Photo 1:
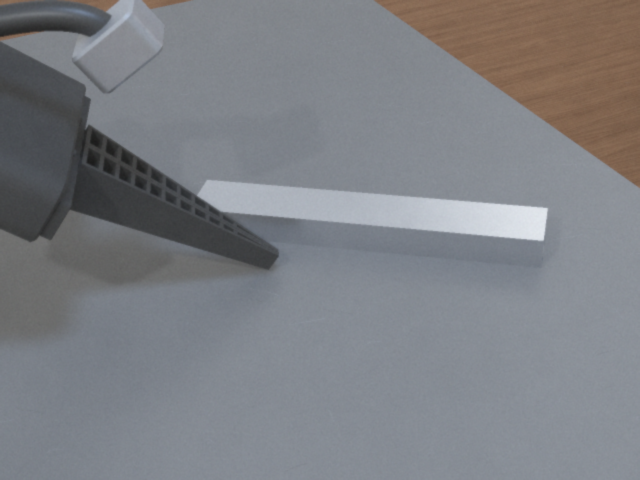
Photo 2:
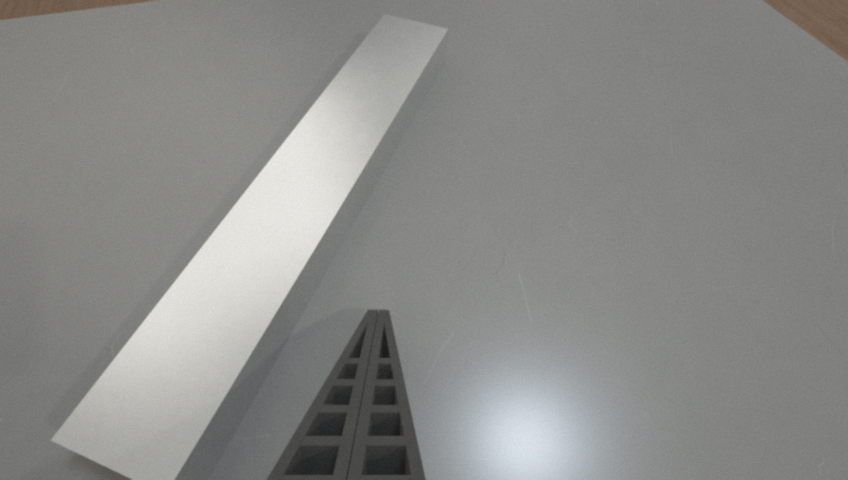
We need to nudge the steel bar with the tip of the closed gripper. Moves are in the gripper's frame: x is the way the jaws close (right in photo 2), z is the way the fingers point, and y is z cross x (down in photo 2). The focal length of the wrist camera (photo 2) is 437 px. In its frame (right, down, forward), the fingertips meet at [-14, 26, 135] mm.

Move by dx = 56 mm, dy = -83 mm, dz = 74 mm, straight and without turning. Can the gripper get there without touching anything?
Yes
